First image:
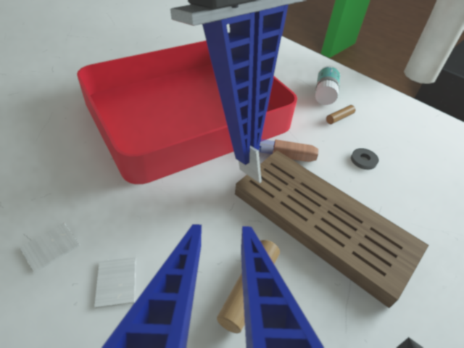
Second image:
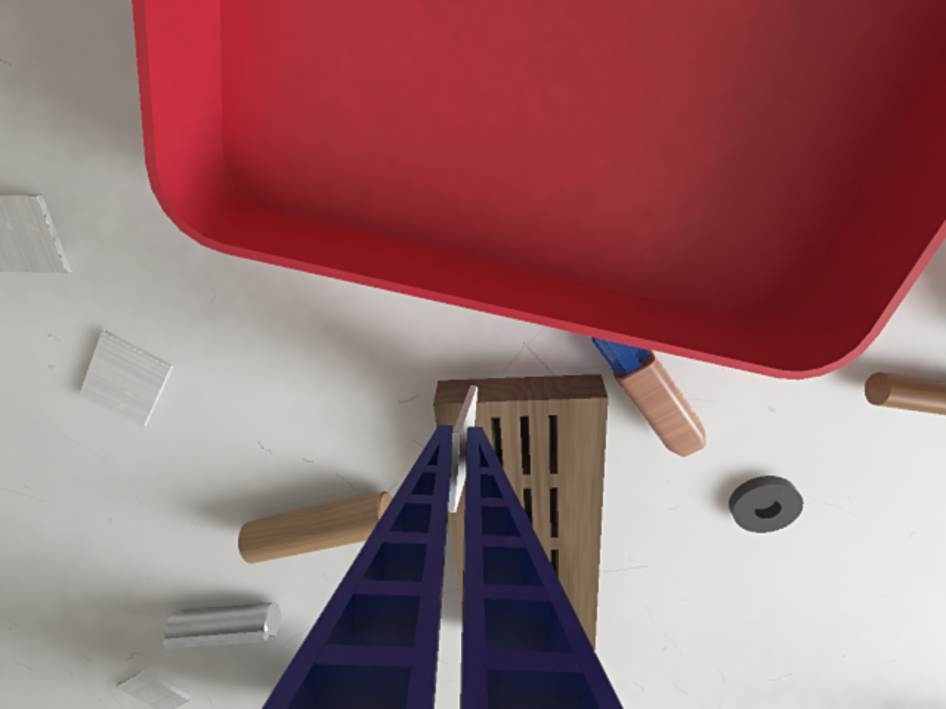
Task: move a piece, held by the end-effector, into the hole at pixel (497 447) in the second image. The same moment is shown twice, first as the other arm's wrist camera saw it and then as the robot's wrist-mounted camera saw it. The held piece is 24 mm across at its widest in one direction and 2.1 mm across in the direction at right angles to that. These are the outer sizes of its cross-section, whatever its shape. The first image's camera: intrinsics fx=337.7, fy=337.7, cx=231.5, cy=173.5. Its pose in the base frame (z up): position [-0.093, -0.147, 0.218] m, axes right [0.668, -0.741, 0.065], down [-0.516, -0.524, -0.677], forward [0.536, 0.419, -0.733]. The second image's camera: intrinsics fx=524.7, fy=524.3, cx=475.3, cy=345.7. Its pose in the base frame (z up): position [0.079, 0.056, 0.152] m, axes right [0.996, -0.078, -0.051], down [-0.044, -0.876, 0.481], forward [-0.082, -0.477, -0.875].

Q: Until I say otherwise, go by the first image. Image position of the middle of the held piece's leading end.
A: (250, 175)

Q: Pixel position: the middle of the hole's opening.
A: (268, 182)

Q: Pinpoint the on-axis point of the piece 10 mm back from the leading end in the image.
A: (249, 166)

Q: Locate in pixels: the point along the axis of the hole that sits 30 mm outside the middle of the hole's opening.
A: (274, 156)

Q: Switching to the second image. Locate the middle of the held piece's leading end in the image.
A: (471, 420)

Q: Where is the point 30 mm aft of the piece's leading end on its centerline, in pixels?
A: (455, 469)

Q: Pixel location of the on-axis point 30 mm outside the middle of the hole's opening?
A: (496, 515)

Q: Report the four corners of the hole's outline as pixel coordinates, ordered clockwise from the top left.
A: (490, 417), (499, 416), (503, 475), (495, 475)

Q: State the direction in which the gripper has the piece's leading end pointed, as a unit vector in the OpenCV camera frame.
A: [0.14, -0.30, 0.94]

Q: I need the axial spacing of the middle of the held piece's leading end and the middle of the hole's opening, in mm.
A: 3 mm

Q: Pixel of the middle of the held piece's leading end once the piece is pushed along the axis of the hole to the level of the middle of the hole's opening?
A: (472, 414)

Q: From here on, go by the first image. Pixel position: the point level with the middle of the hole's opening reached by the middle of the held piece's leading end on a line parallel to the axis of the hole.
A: (249, 178)

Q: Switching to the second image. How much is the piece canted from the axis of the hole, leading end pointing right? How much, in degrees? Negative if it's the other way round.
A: +5

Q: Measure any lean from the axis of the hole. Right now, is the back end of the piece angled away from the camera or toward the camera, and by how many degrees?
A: Toward the camera, 11 degrees

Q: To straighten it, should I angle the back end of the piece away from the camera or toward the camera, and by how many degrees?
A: Away from the camera, 11 degrees

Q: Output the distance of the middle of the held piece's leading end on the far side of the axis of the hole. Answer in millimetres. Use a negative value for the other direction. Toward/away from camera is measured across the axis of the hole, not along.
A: -13

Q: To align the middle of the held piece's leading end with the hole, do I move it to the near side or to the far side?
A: far side

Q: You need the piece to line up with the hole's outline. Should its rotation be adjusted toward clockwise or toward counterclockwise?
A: It should be adjusted toward counterclockwise.
